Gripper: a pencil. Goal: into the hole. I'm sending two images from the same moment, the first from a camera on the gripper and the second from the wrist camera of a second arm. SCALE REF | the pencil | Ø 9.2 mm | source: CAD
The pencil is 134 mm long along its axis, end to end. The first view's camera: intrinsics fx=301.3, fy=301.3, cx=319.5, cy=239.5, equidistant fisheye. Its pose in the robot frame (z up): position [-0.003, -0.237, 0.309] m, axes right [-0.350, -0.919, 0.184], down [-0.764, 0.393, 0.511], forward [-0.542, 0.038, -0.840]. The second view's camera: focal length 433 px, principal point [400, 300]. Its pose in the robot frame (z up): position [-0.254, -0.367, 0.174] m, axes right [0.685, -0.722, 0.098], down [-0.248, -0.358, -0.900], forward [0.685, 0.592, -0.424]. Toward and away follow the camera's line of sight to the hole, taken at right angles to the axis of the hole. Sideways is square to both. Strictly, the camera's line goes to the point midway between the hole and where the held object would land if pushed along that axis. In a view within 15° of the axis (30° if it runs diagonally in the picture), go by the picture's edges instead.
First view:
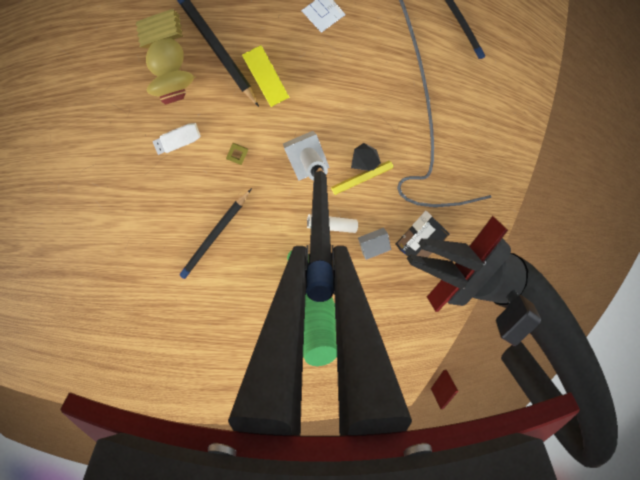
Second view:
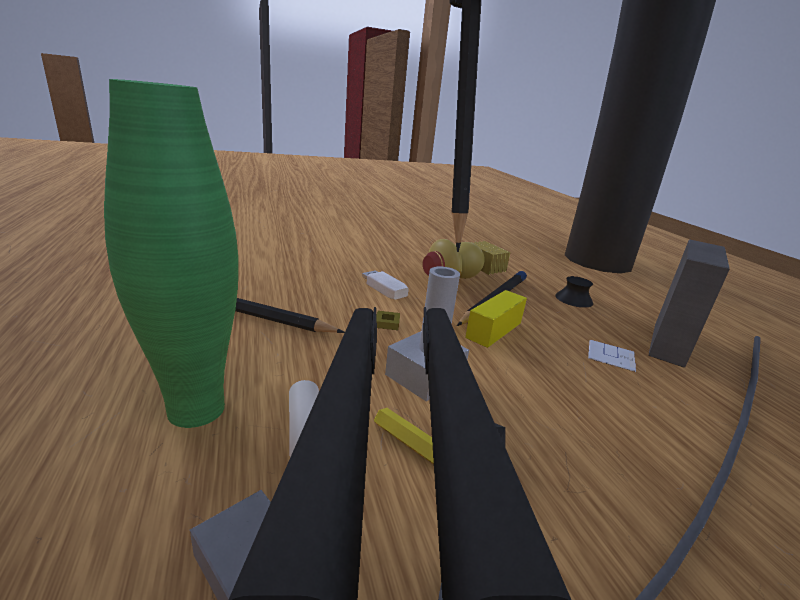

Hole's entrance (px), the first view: [317, 171]
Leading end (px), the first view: [320, 167]
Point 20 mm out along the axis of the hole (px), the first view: [322, 180]
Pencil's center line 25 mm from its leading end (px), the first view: [320, 179]
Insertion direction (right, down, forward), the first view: [-0.18, -0.51, 0.84]
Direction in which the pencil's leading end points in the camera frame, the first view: [0.00, -0.52, 0.86]
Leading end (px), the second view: [457, 252]
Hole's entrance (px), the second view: [444, 272]
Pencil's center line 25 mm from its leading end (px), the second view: [460, 201]
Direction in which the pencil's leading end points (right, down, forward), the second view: [-0.02, 0.96, 0.27]
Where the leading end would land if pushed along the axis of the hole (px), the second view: [454, 271]
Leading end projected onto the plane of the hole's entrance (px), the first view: [317, 163]
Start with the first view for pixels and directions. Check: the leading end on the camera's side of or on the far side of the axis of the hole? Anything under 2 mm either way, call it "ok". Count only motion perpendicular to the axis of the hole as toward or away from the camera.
Camera's side
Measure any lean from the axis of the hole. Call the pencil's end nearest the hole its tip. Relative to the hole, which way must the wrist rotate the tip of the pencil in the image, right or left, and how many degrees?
Left, 9 degrees
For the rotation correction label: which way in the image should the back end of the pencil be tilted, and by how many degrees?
Right, 9°
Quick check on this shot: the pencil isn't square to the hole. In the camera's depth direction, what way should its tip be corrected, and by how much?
Toward the camera, 5°
